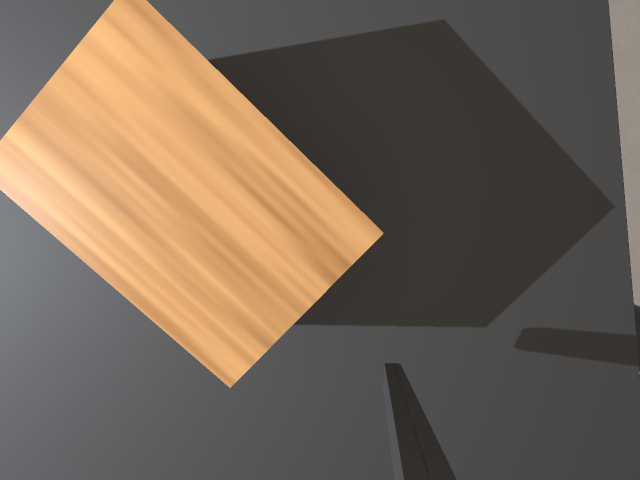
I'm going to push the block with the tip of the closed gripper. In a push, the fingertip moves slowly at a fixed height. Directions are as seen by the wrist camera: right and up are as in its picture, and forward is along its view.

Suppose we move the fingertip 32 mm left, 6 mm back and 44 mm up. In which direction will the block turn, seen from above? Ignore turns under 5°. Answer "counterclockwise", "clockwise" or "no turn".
counterclockwise

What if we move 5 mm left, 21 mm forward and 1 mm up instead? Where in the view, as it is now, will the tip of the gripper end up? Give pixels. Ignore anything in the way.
[367, 347]
